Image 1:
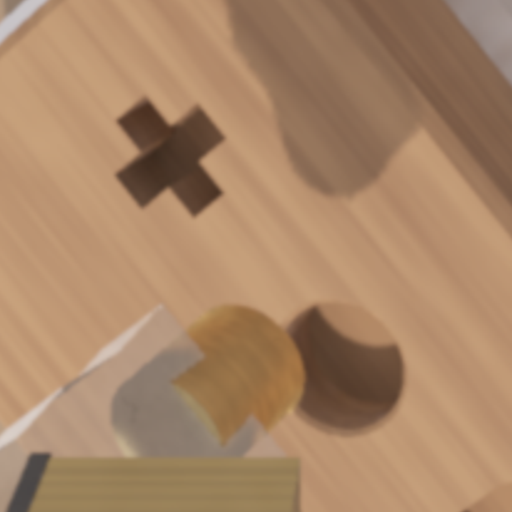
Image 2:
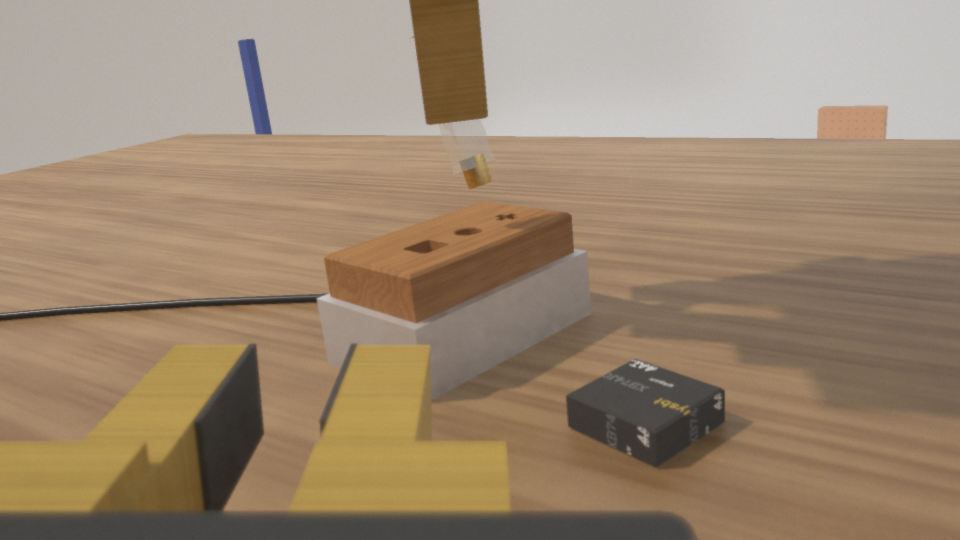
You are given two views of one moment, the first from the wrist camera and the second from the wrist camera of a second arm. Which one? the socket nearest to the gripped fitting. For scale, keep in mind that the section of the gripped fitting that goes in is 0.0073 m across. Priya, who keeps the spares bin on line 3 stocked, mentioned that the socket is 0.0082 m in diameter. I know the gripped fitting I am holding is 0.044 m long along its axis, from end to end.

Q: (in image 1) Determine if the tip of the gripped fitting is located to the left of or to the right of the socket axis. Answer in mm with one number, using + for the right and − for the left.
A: -0.2

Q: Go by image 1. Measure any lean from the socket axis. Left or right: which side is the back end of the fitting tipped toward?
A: Left

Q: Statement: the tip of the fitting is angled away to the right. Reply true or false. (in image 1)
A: true

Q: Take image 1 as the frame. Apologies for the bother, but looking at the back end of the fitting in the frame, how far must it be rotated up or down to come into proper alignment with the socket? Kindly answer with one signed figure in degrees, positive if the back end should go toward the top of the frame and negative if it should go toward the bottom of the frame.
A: +12°

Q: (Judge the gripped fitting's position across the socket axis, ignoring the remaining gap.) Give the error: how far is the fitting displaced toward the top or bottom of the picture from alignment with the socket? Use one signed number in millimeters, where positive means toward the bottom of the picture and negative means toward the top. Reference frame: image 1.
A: -4.9 mm

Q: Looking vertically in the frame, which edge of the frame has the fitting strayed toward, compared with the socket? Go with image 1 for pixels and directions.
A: The top edge

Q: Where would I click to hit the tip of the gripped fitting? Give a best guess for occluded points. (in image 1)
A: (251, 358)

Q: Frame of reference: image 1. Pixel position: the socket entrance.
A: (338, 368)

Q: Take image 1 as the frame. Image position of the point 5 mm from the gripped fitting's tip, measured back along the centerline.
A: (201, 404)

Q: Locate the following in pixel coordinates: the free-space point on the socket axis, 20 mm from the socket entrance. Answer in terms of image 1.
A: (204, 488)

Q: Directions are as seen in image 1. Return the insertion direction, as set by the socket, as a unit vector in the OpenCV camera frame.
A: [0.31, -0.27, 0.91]

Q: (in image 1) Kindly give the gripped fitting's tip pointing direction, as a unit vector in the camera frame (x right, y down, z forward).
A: [0.48, -0.45, 0.76]

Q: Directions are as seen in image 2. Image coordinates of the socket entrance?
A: (468, 231)

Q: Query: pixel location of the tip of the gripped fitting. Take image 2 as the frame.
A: (480, 185)

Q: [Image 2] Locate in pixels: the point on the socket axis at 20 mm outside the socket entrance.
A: (460, 162)

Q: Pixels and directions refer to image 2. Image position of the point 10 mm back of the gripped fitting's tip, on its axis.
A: (469, 151)

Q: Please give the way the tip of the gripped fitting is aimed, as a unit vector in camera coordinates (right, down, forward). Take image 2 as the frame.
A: [0.32, 0.94, 0.14]

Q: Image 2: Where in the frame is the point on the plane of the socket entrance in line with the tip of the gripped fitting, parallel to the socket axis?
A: (485, 228)

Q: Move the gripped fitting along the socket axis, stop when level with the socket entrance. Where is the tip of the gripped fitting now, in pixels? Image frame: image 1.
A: (335, 290)
